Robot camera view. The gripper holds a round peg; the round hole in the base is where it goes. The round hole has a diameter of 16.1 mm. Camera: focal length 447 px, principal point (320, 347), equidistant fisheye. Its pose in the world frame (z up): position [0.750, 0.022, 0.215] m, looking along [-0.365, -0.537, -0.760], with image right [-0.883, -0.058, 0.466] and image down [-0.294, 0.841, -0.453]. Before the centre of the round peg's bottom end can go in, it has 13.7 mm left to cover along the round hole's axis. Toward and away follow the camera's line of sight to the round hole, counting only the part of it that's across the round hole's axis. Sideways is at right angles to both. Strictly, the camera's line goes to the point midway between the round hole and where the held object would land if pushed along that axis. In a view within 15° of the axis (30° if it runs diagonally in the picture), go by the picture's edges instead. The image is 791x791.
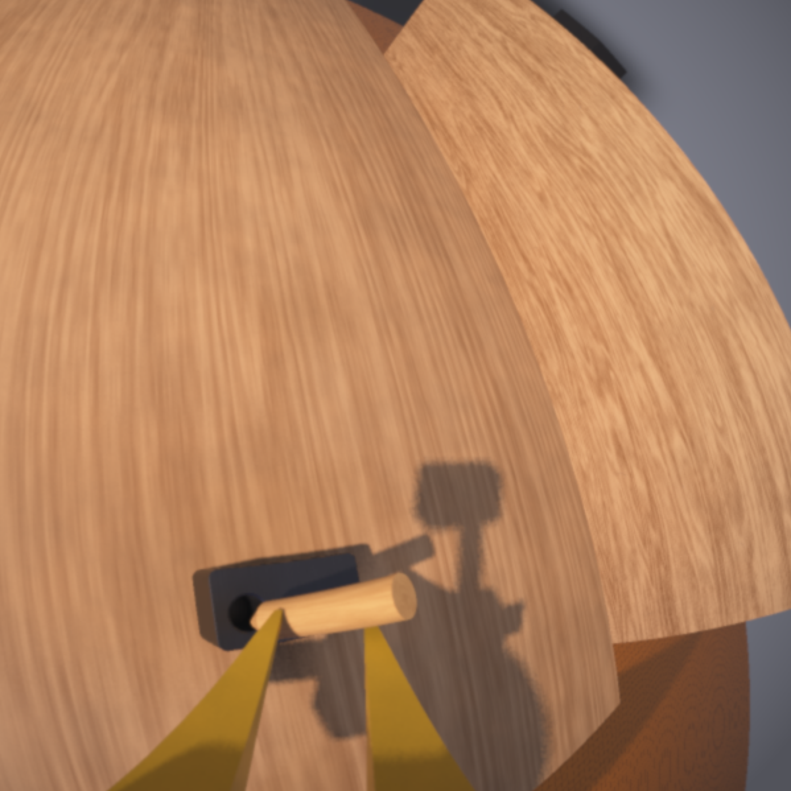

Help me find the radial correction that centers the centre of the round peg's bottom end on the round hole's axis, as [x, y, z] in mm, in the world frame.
[-2.3, -2.6, 0.0]
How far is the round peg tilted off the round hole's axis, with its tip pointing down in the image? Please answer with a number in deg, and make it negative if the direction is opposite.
15
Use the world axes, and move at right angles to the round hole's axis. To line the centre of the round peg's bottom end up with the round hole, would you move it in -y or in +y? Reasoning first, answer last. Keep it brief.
Move down in the image ≈ -3.0 mm, along [0.15, 0.99, 0.00]
Move away from the camera ≈ 1.9 mm, along [-0.99, 0.15, 0.00]
y: -3.0 × 0.99 + 1.9 × 0.15 = -2.7 mm
Answer: -y
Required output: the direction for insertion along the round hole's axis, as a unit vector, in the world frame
[0.00, 0.00, -1.00]
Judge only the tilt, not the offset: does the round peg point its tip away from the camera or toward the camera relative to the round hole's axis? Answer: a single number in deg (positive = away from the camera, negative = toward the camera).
-22
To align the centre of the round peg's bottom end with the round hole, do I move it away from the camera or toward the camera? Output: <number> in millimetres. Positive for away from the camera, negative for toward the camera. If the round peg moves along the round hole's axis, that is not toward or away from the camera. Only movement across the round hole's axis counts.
1.9
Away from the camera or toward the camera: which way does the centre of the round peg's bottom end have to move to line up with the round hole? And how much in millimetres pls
away, 1.9 mm
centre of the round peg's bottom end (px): (254, 622)
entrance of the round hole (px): (249, 613)
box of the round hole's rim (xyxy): [230, 595, 267, 632]
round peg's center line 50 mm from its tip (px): (364, 604)
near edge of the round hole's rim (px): (230, 609)
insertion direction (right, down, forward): [-0.47, 0.45, 0.76]
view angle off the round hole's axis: 19 degrees
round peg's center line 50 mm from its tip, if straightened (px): (314, 636)
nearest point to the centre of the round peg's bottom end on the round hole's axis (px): (260, 616)
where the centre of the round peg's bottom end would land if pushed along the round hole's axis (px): (243, 619)
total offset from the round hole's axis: 3.5 mm
